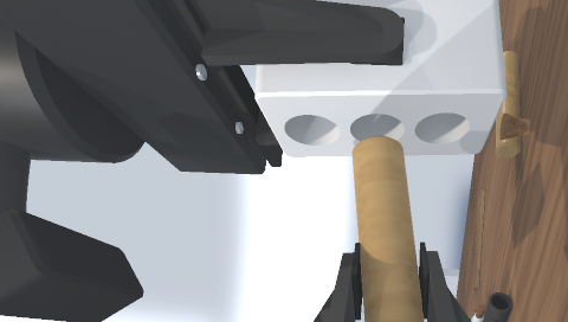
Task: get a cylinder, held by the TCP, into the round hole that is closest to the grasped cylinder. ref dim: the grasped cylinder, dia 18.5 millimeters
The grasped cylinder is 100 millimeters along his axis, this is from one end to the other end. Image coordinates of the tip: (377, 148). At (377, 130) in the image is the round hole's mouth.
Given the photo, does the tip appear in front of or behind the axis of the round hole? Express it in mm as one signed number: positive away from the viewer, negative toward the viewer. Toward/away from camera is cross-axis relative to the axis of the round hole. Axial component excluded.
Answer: -8.4
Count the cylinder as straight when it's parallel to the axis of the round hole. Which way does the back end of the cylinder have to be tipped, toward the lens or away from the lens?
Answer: Away from the lens
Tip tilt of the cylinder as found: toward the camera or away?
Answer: As found, the tip is tilted 6° away from the camera.
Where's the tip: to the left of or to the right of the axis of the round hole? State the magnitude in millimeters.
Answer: 0.1 mm left
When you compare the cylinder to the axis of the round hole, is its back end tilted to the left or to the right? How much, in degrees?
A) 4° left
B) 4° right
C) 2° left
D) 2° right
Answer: B
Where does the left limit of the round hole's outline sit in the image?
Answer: (350, 130)
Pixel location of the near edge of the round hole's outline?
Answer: (377, 113)
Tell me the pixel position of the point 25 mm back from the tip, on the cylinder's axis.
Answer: (383, 211)
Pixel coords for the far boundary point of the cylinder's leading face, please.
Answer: (377, 160)
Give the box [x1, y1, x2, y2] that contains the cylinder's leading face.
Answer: [356, 135, 397, 160]
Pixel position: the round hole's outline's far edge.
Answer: (377, 144)
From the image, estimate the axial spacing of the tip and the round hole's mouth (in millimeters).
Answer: 12.6
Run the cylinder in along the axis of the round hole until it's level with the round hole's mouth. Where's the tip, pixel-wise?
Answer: (377, 117)
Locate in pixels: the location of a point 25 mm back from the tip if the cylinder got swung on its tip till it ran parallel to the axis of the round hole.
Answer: (378, 214)
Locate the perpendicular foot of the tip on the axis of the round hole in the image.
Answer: (377, 160)
